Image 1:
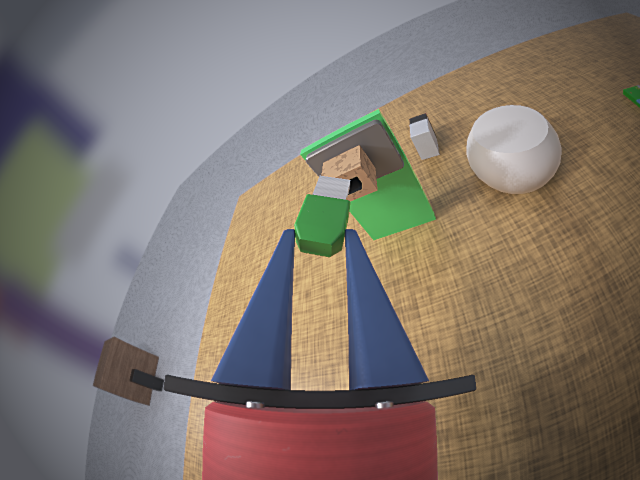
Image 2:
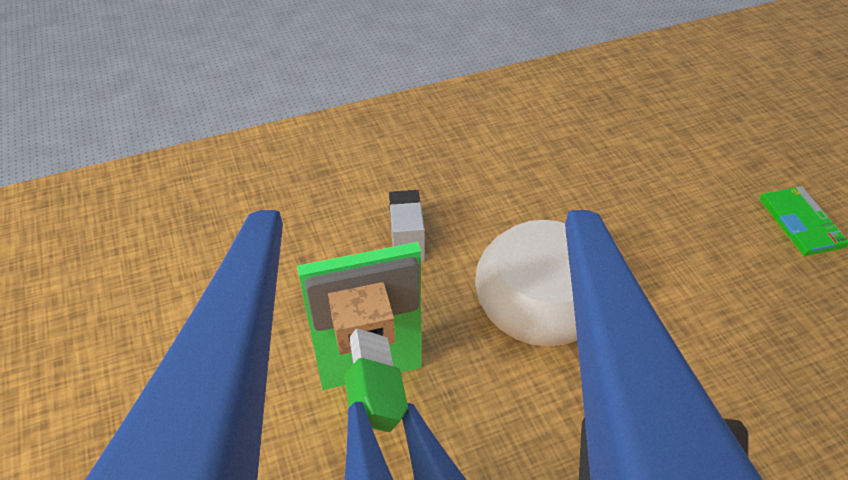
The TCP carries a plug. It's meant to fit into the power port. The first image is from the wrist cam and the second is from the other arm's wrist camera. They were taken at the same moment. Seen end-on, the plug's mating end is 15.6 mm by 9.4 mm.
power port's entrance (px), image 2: (366, 336)

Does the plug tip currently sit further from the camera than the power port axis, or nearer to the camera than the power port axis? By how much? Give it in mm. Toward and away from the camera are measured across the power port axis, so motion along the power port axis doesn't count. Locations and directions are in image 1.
nearer, 9 mm
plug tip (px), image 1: (334, 184)
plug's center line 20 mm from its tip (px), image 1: (326, 210)
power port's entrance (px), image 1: (349, 187)
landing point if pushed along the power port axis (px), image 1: (335, 173)
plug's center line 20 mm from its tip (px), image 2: (373, 375)

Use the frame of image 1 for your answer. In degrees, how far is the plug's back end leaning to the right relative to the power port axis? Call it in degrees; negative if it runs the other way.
-7

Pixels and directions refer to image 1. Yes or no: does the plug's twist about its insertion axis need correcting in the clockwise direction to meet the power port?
No

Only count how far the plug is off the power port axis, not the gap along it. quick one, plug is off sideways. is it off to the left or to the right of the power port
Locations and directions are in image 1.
to the left

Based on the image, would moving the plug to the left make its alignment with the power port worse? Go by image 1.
Yes
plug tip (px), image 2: (366, 339)

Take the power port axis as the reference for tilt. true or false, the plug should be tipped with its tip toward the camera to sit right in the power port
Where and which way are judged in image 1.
true

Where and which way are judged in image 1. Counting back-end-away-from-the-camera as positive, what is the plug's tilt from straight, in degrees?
-4 degrees
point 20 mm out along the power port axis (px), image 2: (375, 374)
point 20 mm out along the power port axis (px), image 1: (348, 212)
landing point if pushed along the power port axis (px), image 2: (362, 321)

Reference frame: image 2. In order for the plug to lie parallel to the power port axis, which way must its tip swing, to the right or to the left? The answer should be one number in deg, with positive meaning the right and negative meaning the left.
-3

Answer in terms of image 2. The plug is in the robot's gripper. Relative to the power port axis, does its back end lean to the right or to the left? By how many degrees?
left, 3°
